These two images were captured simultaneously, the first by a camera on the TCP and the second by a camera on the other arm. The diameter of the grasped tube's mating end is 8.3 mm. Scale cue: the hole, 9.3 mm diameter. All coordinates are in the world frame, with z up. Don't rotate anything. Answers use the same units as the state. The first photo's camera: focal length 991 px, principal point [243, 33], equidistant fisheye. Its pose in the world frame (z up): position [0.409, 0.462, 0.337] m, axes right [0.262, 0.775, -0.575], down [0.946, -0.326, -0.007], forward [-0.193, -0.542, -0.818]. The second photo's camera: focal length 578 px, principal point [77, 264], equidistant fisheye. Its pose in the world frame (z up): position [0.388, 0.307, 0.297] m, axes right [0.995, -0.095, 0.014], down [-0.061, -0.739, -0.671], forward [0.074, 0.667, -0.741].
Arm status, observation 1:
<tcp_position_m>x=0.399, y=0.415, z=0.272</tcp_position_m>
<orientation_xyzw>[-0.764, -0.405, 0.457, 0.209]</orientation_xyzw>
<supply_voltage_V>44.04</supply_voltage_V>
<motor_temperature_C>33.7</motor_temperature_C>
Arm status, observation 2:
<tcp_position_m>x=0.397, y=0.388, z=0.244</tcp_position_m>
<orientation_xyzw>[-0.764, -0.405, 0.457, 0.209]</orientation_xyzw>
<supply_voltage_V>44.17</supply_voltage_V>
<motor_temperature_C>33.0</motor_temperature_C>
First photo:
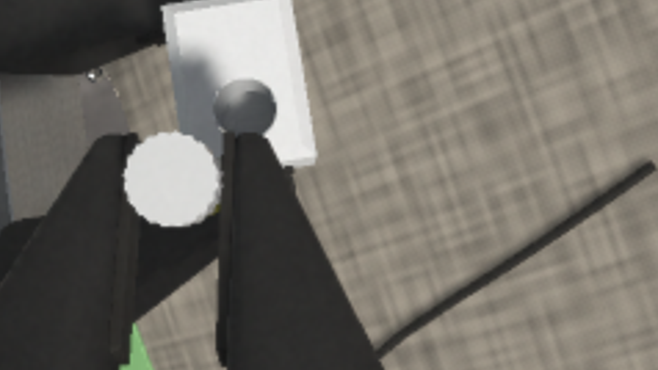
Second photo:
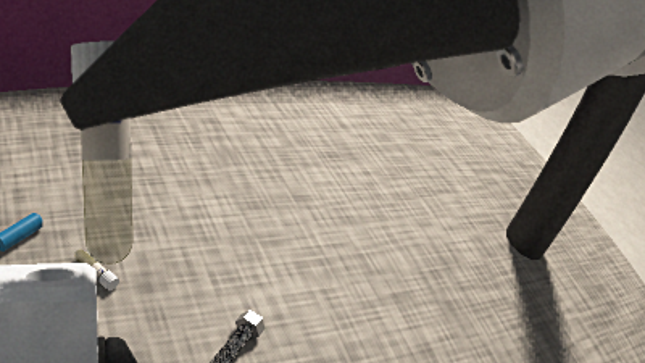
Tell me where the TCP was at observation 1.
x=0.399, y=0.415, z=0.272

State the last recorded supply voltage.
44.17 V
